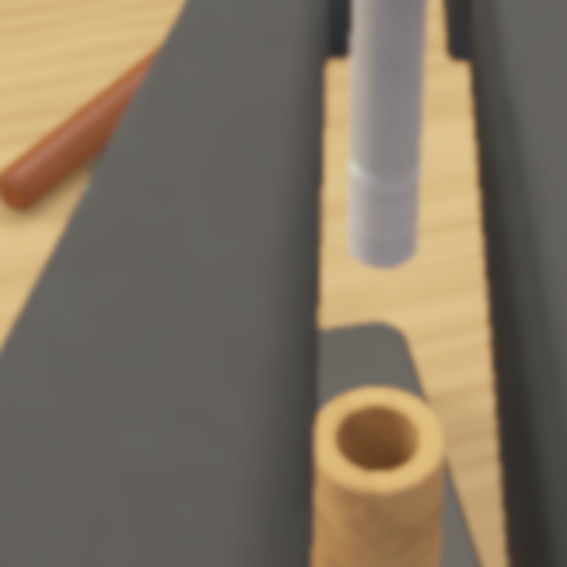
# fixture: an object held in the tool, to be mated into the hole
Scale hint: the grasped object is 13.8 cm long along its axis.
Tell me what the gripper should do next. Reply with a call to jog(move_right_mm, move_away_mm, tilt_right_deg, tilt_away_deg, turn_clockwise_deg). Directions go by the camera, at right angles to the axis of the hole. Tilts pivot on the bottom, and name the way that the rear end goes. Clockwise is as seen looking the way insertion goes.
jog(0.0, 0.4, 0, 0, 0)
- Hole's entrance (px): (378, 436)
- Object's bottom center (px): (382, 251)
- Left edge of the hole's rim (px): (335, 435)
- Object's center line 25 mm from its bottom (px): (388, 69)
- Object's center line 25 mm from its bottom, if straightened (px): (386, 69)
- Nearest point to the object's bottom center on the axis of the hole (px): (382, 249)
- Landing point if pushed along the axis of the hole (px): (378, 439)
